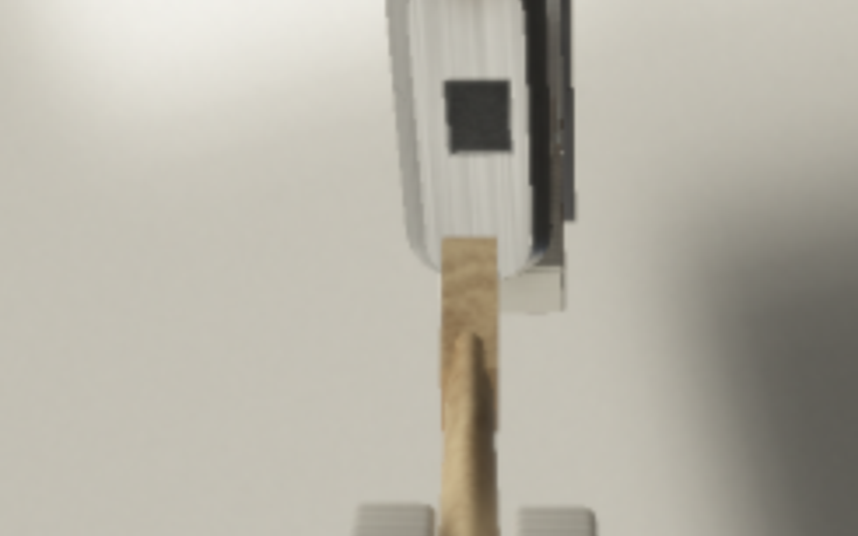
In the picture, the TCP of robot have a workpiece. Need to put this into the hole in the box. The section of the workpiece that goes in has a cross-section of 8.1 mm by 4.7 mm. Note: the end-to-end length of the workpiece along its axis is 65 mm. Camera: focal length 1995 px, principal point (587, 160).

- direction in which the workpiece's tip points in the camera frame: [-0.04, -0.69, 0.72]
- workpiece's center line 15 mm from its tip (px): (470, 400)
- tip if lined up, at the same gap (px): (477, 280)
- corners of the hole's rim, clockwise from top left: (445, 82), (508, 80), (511, 153), (450, 155)

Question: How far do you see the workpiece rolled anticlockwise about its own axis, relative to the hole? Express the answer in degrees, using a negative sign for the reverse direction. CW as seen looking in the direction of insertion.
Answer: -2

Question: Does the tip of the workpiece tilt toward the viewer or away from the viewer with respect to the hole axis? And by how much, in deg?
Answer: 2° toward

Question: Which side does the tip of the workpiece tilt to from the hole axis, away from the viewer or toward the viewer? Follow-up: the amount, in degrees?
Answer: 2° toward
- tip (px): (470, 267)
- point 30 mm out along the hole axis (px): (476, 348)

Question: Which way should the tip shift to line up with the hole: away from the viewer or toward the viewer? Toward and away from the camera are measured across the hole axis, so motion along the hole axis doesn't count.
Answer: away

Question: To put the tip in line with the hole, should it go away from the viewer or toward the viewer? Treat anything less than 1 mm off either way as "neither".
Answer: away
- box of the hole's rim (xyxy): [445, 80, 511, 155]
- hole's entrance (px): (479, 118)
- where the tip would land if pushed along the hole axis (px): (473, 105)
